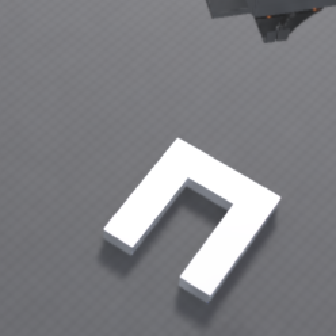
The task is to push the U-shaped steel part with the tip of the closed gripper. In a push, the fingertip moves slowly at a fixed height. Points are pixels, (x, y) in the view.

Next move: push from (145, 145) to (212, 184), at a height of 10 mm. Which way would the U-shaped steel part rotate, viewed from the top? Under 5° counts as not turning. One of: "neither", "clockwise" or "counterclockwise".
clockwise
